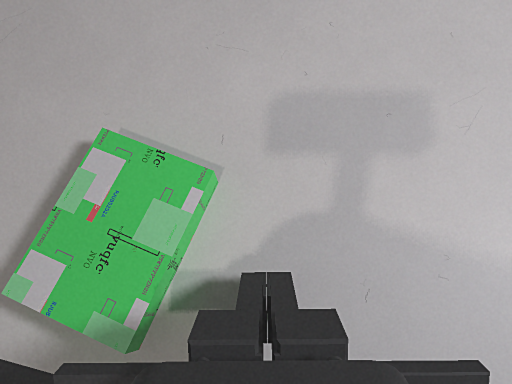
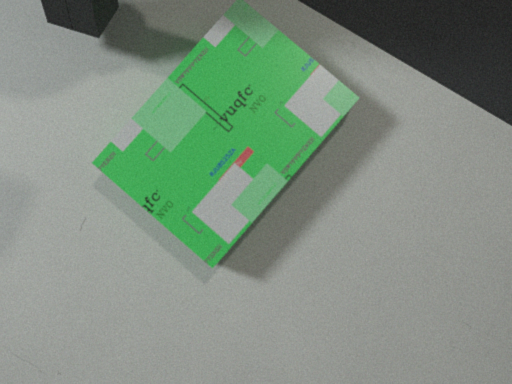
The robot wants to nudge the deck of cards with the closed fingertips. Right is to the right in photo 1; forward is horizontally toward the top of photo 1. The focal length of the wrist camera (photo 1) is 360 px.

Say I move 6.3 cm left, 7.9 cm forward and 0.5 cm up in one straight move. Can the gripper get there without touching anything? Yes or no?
No
